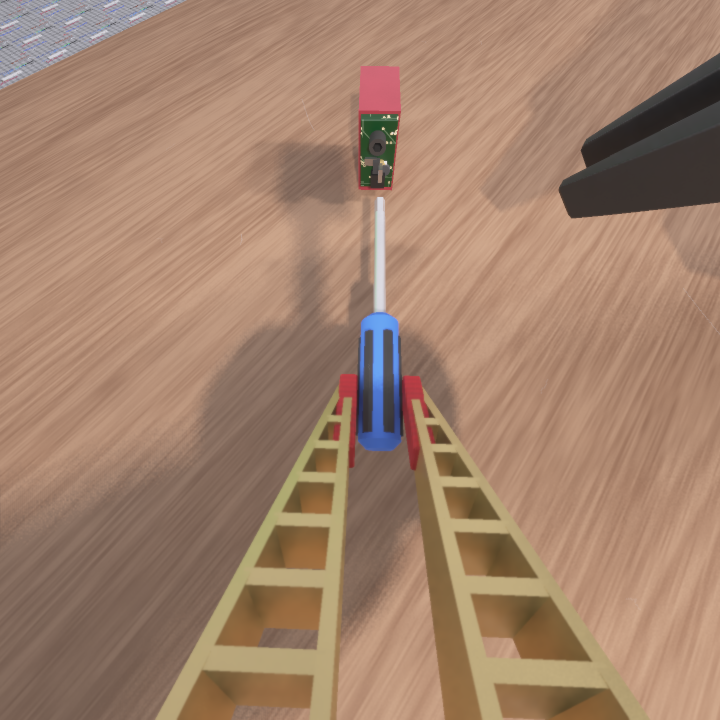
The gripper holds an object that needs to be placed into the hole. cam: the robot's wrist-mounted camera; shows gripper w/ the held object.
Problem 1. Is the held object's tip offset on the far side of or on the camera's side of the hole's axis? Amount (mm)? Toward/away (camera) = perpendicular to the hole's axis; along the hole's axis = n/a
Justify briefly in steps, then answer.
Tip at [379, 200], hole at [377, 147]
Gap along the axis ≈ 46.4 mm
Pushed straight in, it lands at [380, 142]
Its miss has a component of 4.9 px towards the camera
Scale that way ≈ 1.74 px/mm
Offset = 4.9 / 1.74 = 2.8 mm
Final answer: camera's side, 2.8 mm

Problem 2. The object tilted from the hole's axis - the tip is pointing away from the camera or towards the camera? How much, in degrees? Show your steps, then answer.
Tip at [379, 200]
50 mm back along its center line: [379, 278]
If it were straight, that would be at [379, 278]
The difference has a component of 0.0 px towards the camera
At about 1.36 px/mm, that's 0.0 / 1.36 = 0.0 mm
Its back end leans asin(0.0 / 50) = 0° that way
Final answer: 0°

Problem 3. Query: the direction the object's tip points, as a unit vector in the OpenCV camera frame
[0.03, -0.92, 0.39]
